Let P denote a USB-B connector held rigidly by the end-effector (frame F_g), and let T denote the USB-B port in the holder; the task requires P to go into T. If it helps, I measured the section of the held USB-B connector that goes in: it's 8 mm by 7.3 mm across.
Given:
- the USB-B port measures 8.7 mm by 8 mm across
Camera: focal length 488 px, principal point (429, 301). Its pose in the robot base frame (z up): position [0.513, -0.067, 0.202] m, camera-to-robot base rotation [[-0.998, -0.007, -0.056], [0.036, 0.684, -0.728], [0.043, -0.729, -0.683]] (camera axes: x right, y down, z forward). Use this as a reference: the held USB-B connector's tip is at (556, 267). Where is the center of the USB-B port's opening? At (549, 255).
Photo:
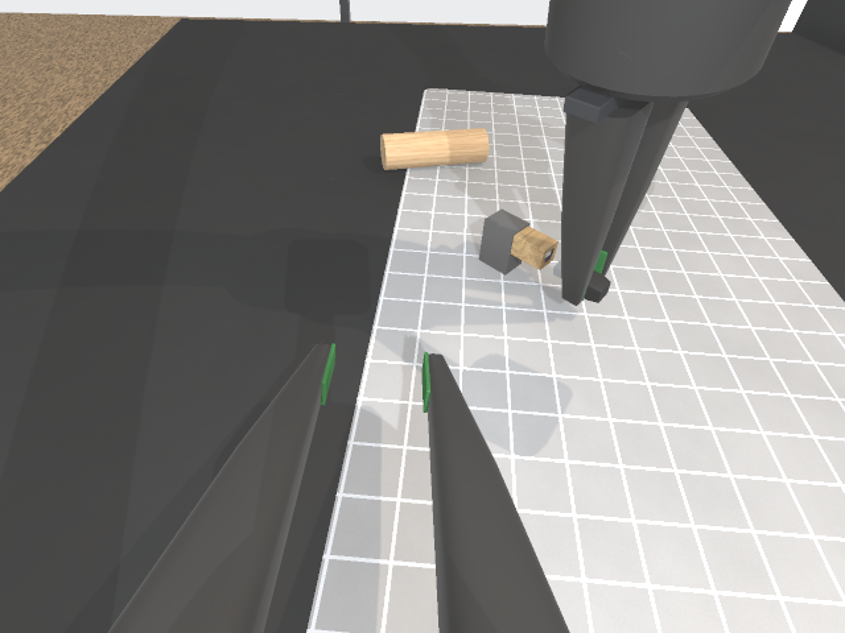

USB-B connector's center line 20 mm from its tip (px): (586, 283)
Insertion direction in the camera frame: [-0.72, -0.49, 0.48]
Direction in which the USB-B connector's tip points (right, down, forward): [-0.73, -0.48, 0.48]
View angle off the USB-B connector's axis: 72 degrees
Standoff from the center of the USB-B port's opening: 9.3 mm
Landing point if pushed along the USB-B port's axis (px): (543, 260)
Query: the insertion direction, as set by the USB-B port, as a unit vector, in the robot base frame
[0.70, -0.72, 0.00]
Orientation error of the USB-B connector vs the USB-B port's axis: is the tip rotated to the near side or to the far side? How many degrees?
0 degrees
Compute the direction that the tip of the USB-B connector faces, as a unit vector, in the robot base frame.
[0.71, -0.71, -0.01]
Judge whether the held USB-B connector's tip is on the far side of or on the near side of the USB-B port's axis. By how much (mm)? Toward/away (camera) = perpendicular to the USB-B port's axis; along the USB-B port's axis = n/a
Hard to tell from this view: somewhere between 9.0 mm to the near side and 1.0 mm to the far side. A closer look or another angle would help.
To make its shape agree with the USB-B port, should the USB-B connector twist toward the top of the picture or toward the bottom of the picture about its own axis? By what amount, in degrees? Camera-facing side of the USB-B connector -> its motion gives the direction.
Unclear from this view: somewhere between 28 degrees up and 16 degrees down. I'd look again from closer, or from another side.
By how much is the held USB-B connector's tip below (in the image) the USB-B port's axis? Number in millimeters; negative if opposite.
3.9
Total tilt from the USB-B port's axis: 1 degree
